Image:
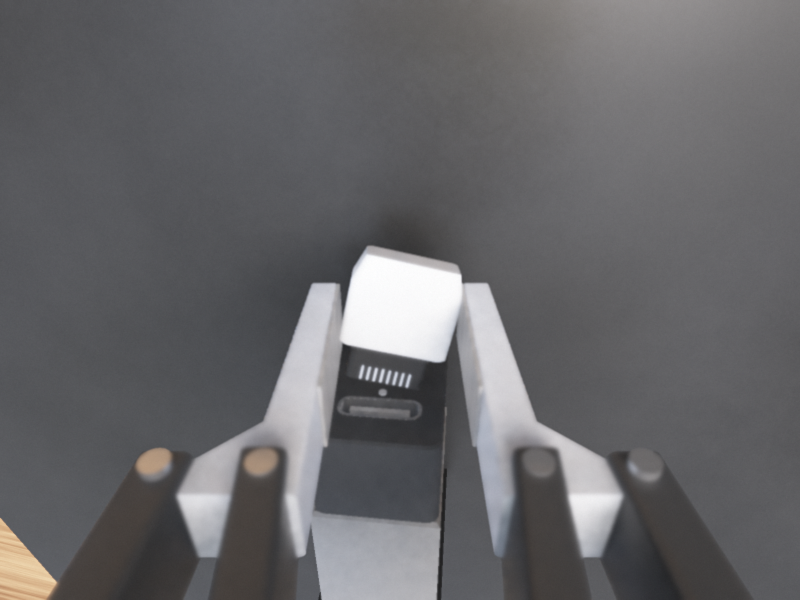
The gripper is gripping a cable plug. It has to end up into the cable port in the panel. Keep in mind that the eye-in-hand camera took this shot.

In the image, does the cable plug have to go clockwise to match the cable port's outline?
Yes.

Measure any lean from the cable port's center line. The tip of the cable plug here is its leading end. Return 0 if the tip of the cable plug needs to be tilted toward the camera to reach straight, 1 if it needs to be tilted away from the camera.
1

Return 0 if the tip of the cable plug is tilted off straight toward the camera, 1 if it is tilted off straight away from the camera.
0

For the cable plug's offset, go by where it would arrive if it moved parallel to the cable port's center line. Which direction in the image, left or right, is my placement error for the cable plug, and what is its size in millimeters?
Right, 1.0 mm

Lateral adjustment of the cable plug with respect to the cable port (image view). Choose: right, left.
Left

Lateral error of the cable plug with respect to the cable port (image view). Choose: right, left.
Right

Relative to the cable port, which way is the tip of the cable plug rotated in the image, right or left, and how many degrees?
Left, 13.9 degrees
